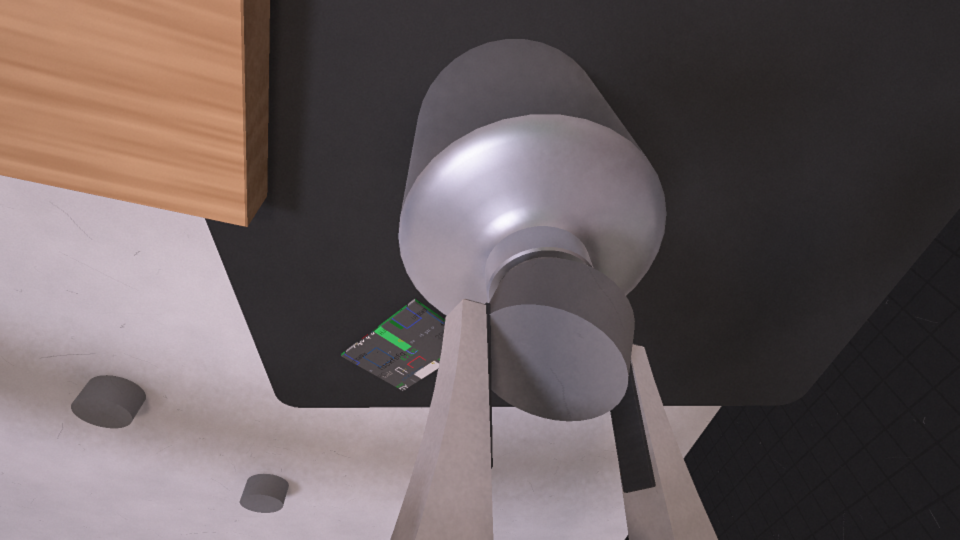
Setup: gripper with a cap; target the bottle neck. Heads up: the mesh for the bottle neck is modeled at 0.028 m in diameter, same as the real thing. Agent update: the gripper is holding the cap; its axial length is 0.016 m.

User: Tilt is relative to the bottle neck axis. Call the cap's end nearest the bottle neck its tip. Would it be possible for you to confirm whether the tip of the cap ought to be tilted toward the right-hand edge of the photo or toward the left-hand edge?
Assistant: It ought to be tilted toward the left-hand edge.
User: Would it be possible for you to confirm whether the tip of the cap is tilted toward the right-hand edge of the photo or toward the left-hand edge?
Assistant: It is tilted toward the right-hand edge.
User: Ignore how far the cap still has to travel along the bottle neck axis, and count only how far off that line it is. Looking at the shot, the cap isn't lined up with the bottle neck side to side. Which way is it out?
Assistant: Right
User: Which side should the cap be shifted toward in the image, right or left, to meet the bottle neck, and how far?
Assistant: Left, 3 mm
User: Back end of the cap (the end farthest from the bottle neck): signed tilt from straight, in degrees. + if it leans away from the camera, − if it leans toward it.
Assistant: -9.1°
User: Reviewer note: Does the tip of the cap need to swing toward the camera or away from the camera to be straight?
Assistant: The tip needs to swing 9.1° toward the camera.
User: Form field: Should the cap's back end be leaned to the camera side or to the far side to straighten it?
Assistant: The back end should be leaned 9.1° to the far side.
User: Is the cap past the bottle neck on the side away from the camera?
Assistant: No
